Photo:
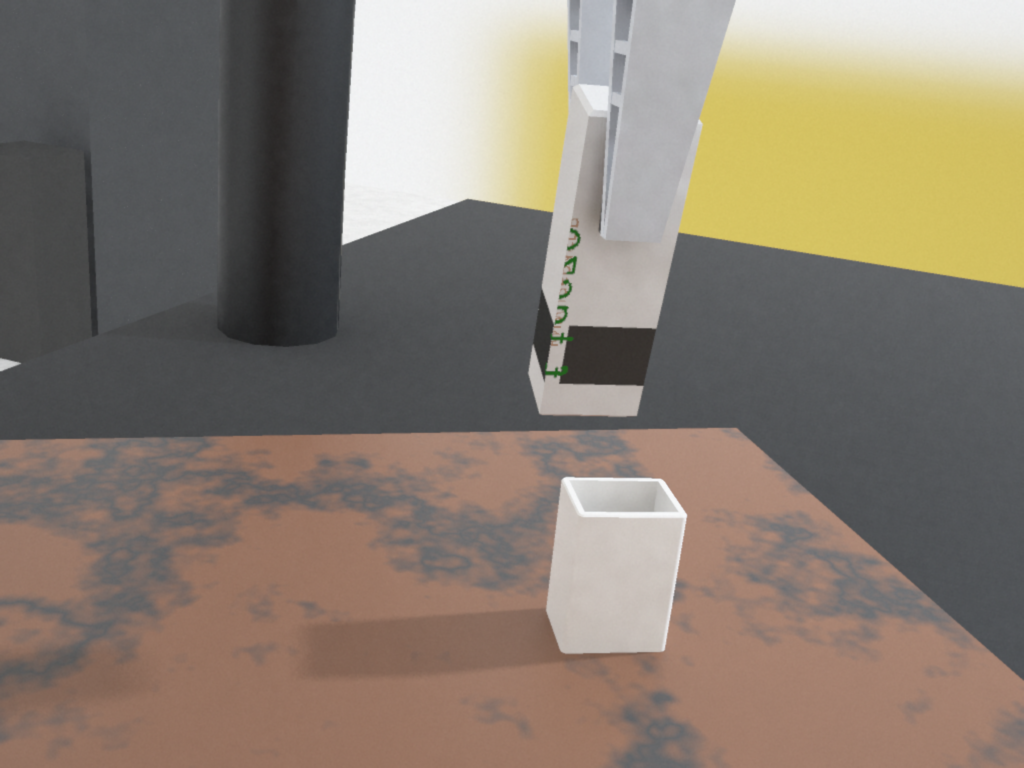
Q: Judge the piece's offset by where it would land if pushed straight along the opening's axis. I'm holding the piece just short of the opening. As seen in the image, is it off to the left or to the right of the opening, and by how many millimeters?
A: To the left, 12 mm
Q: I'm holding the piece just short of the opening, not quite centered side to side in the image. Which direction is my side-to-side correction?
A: Rightward.
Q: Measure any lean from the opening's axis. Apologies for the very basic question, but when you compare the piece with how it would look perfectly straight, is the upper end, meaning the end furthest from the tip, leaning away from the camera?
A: No
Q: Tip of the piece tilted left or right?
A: Left
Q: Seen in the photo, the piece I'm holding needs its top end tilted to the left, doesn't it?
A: Yes
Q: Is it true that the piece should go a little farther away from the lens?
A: Yes
